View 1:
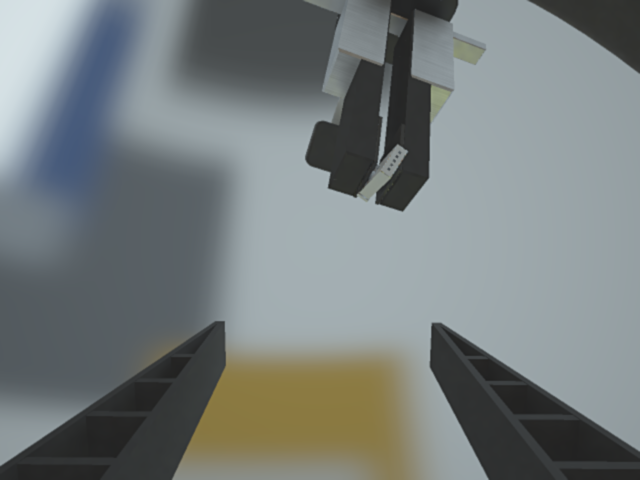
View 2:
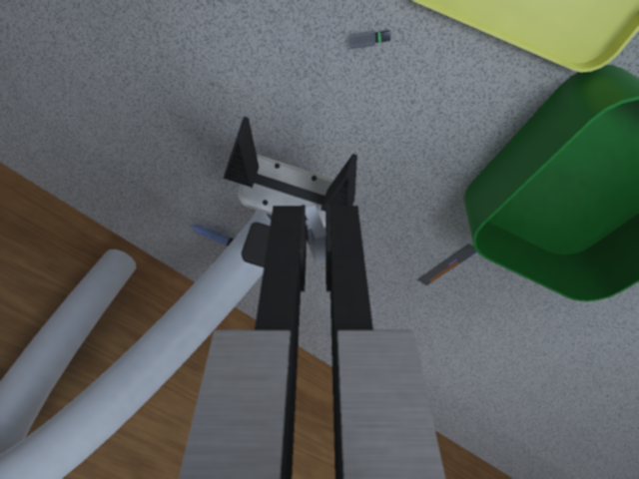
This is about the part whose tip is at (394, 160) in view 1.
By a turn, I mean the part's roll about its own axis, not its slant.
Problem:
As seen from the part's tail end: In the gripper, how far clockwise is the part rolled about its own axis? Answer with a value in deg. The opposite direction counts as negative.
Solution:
-19
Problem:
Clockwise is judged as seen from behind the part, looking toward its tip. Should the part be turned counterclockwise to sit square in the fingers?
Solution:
No
